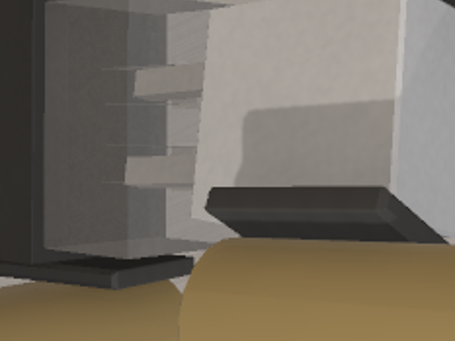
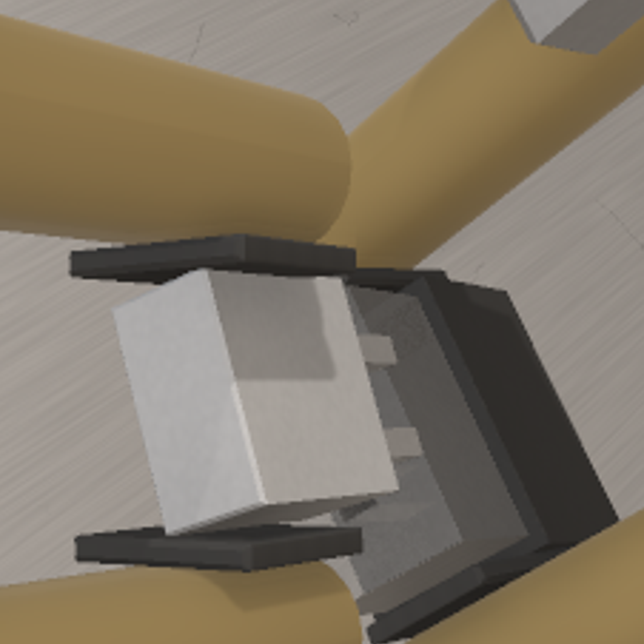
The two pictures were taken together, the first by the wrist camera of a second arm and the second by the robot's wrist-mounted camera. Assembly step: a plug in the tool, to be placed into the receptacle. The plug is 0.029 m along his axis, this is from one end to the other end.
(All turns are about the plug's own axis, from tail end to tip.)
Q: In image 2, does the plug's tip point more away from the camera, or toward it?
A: Away
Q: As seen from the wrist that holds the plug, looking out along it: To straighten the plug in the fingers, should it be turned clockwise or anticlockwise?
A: Clockwise
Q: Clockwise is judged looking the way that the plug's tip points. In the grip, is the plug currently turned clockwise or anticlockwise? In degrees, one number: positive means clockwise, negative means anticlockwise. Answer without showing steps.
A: -16
